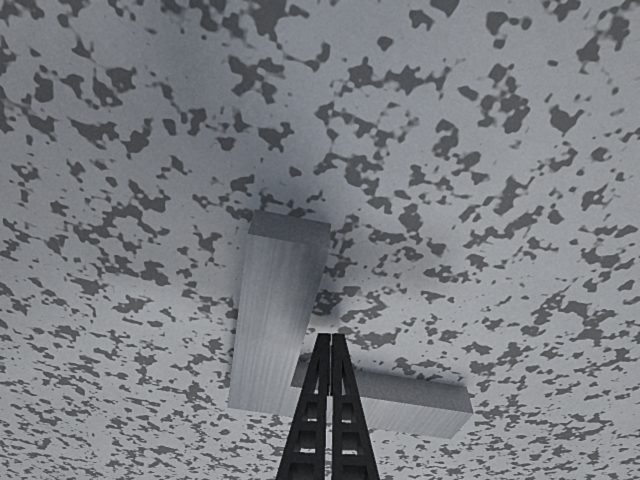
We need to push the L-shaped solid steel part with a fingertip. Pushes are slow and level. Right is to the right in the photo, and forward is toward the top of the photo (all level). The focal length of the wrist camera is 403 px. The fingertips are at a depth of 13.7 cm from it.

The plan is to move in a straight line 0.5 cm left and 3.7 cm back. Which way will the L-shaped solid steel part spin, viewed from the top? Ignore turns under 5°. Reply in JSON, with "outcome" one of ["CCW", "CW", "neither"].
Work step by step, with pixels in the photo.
The push goes from [331, 339] to [317, 397].
In the photo, it goes mostly down.
The center of mass is at [321, 364].
The push's line passes through the center of mass.
Pushing down, through the center of mass, slides it with almost no turn.
Answer: {"outcome": "neither"}

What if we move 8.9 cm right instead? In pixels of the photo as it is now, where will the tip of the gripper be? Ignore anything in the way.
[598, 348]

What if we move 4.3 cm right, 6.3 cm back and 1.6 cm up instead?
[435, 474]

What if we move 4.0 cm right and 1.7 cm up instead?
[461, 388]

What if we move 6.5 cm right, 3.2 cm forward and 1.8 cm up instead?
[592, 326]
